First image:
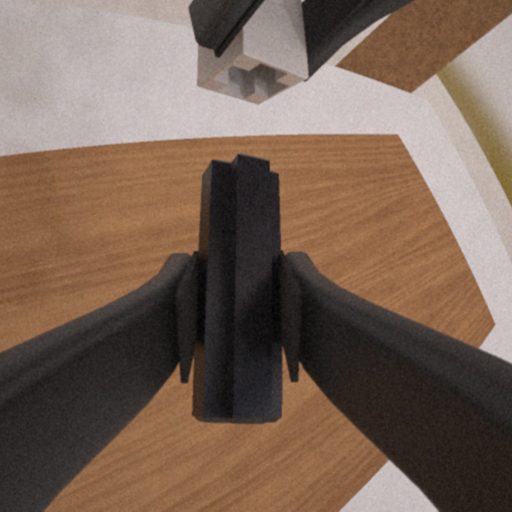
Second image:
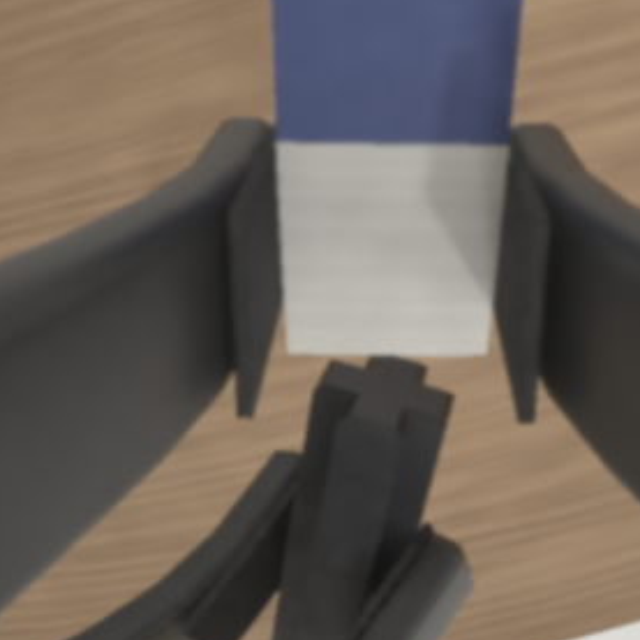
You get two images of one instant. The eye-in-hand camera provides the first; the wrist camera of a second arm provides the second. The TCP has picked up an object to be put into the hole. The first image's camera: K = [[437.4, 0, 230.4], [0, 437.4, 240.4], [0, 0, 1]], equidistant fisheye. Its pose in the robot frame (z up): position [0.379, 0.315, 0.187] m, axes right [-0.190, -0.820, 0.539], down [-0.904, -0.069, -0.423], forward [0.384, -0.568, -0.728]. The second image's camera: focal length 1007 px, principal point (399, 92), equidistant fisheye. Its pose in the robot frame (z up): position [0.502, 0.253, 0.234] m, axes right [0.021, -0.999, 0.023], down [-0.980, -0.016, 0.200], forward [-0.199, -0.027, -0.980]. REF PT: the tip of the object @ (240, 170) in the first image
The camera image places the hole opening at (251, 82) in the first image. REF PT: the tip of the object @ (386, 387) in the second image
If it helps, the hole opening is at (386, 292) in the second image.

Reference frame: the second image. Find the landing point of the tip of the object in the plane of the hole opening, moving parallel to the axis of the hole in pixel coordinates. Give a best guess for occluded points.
(390, 256)
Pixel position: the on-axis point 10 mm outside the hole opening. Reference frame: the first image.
(252, 116)
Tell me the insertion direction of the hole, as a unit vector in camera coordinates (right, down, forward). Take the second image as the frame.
[0.03, -0.86, -0.50]
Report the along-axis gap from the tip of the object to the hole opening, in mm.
22.7 mm
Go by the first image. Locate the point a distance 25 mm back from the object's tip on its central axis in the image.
(239, 263)
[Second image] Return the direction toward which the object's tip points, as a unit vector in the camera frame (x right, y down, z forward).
[0.18, -0.93, -0.34]
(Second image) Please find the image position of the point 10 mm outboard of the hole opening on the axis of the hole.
(384, 354)
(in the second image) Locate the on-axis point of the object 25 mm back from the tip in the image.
(357, 519)
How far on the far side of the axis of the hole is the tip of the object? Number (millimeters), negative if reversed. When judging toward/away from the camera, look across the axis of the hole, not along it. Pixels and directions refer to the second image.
6.4
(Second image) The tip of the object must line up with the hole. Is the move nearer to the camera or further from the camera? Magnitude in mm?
nearer, 6.4 mm
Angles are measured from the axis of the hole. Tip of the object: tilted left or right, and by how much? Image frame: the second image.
Right by 8°
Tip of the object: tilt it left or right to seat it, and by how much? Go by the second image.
Left by 8°
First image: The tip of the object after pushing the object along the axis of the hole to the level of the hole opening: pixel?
(239, 91)
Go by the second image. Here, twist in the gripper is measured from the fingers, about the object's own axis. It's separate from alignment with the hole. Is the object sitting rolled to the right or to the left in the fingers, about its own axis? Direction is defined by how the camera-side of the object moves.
right
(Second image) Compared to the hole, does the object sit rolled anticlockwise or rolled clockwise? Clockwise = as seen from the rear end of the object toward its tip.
anticlockwise
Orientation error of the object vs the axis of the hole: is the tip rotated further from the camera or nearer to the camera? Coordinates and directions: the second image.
further
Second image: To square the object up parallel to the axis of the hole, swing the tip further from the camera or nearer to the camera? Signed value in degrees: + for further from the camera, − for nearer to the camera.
-10
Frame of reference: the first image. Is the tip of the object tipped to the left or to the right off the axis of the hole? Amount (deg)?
right, 1°
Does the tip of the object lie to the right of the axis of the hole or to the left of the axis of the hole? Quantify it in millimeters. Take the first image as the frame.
left, 3.4 mm
